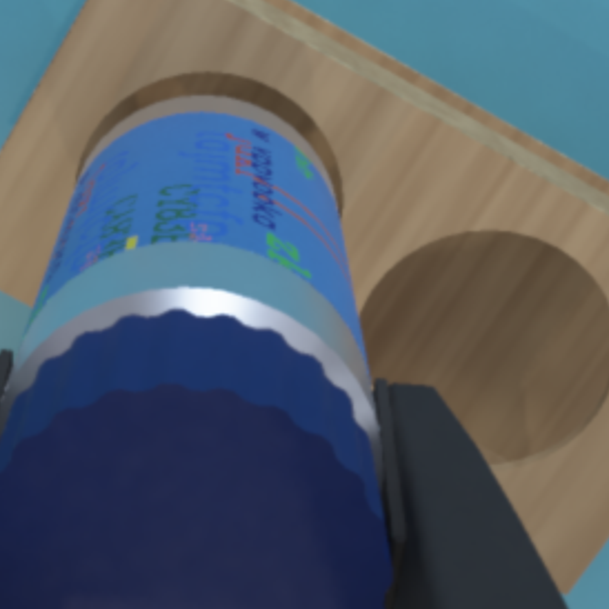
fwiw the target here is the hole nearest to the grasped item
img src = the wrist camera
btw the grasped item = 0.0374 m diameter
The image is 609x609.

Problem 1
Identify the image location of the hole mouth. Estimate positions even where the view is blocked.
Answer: (208, 200)
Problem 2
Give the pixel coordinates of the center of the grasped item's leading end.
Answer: (204, 216)
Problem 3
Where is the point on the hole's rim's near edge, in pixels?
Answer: (216, 72)
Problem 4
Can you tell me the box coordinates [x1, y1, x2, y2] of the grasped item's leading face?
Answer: [88, 105, 321, 323]
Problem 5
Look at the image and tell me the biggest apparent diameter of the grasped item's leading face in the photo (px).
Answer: 235
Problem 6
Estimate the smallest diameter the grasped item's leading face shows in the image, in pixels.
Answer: 218
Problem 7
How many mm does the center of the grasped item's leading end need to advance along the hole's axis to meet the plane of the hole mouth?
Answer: 8.4 mm
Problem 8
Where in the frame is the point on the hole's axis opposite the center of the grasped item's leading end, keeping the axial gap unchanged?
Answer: (206, 225)
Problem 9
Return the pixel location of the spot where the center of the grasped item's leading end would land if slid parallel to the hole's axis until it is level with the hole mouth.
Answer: (206, 192)
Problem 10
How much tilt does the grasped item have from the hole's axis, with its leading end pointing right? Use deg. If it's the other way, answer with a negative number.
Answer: 0
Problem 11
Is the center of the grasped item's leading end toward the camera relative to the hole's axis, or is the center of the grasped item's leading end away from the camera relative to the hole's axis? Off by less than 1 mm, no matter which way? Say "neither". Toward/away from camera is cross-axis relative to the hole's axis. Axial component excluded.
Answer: Toward
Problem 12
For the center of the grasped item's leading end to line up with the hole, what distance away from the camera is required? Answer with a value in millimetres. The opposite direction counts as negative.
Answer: +1.3
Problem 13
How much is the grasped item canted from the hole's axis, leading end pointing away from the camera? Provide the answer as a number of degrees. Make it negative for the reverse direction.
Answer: 0
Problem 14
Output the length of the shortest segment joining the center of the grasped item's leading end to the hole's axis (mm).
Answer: 1.3
